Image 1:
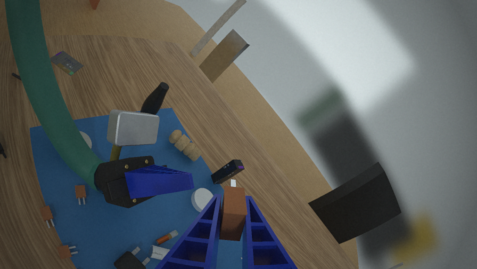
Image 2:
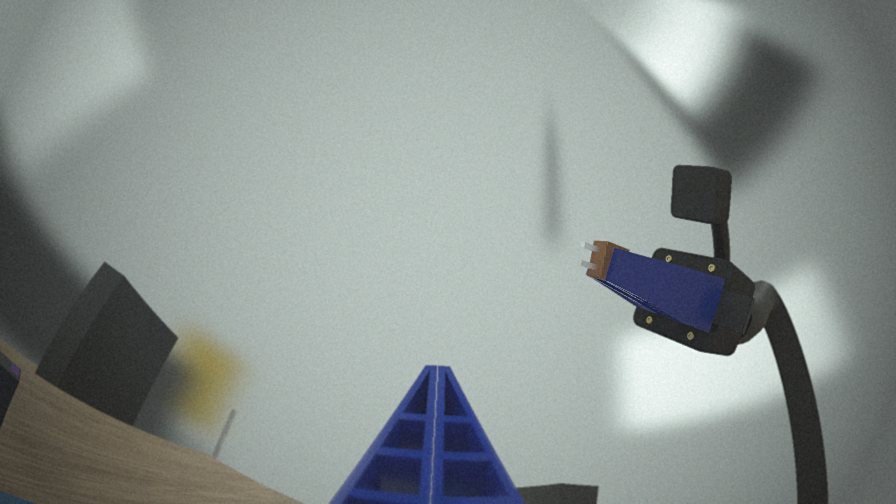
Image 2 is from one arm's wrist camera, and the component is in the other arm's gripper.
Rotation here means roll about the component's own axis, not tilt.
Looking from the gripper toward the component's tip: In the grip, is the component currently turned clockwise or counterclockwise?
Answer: clockwise
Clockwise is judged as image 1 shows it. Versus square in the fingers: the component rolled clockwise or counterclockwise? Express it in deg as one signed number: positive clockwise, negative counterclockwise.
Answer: 6
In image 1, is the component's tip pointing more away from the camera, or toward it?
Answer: away
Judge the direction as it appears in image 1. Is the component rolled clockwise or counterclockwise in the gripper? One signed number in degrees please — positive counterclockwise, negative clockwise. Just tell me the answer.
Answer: -6
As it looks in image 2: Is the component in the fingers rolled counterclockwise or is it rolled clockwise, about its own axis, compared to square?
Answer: counterclockwise
